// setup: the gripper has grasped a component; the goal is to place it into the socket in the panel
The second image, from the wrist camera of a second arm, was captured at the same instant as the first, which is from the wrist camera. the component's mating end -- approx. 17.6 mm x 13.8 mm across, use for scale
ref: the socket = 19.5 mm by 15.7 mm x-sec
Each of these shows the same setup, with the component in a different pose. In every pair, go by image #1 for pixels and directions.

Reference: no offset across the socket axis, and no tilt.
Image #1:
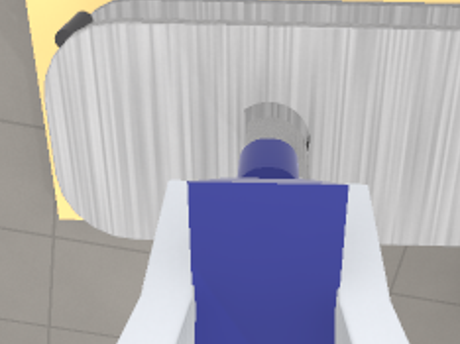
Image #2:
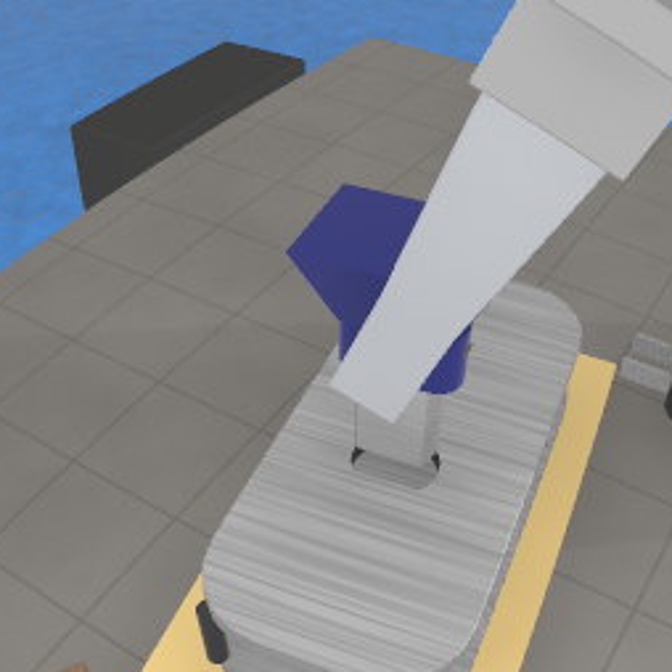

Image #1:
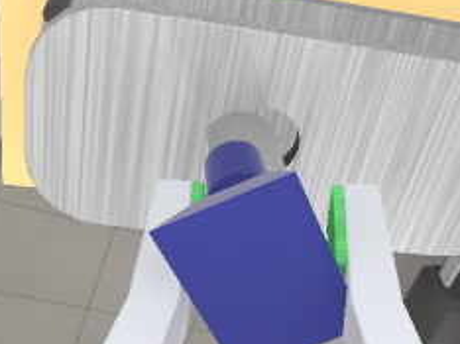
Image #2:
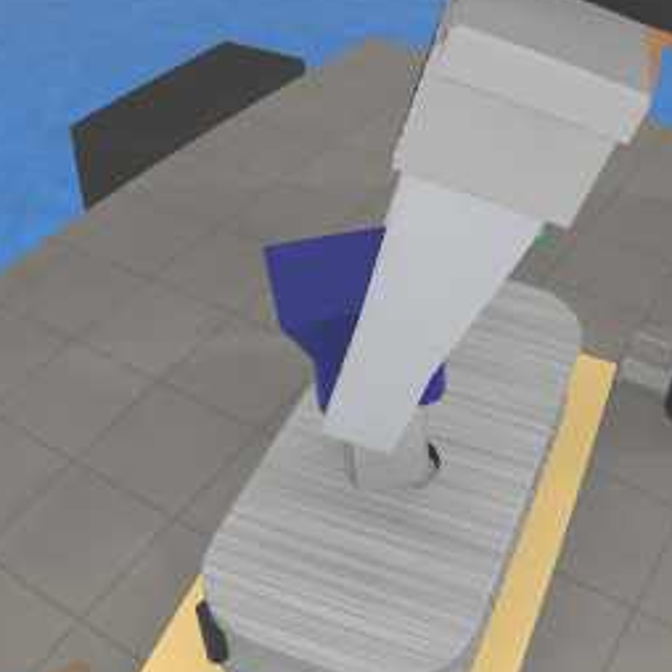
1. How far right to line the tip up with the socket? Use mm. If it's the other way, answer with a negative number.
+5
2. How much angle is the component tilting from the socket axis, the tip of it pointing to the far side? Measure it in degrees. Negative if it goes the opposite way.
+5
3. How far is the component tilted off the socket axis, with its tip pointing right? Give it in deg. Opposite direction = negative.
-1
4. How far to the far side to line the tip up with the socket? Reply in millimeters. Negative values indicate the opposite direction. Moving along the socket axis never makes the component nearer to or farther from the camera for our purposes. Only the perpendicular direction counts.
+2

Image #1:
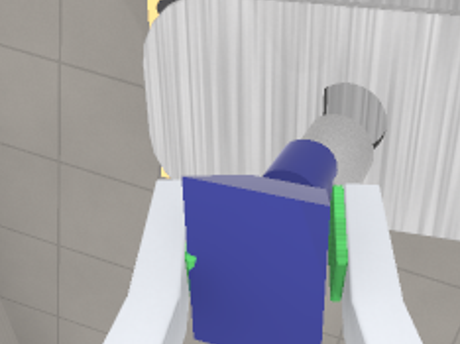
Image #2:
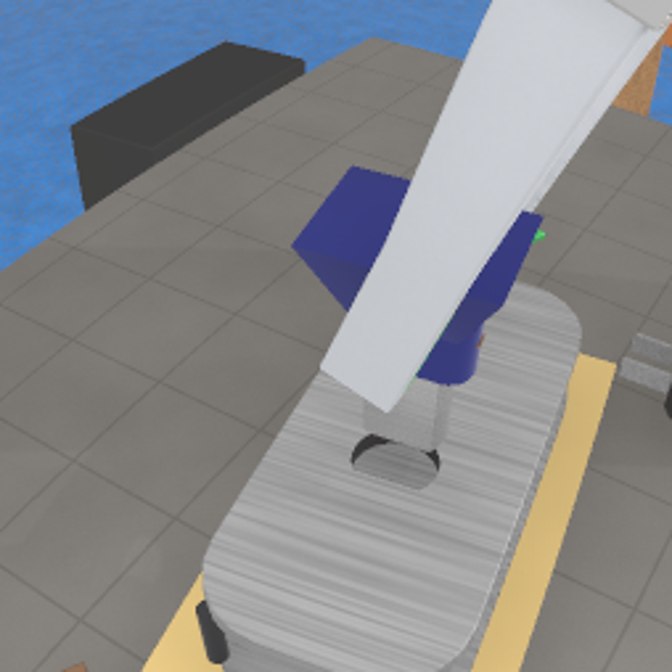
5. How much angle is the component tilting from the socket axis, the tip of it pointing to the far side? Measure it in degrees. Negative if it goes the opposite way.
-3
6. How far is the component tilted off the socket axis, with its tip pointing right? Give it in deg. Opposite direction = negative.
+4
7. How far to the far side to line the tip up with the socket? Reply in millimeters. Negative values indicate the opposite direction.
-2

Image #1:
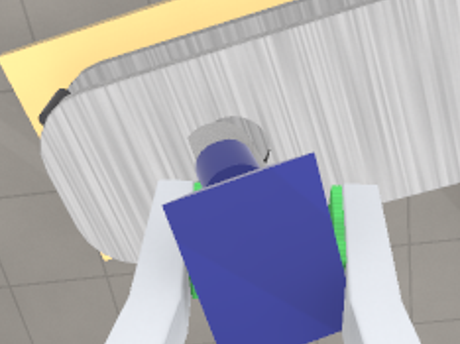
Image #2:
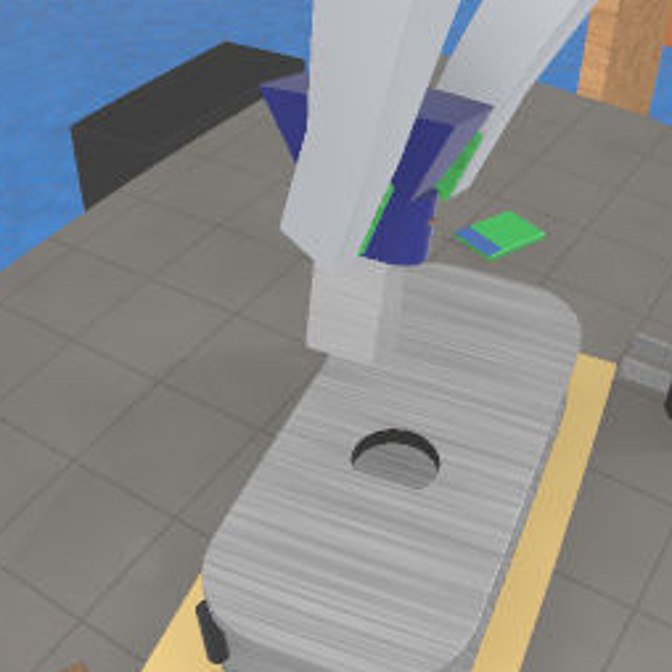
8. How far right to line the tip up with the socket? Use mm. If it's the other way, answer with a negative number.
+4
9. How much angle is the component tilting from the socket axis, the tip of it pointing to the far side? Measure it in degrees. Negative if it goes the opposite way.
+6
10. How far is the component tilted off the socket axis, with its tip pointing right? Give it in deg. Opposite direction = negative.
-13
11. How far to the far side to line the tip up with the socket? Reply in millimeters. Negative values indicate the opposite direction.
+11
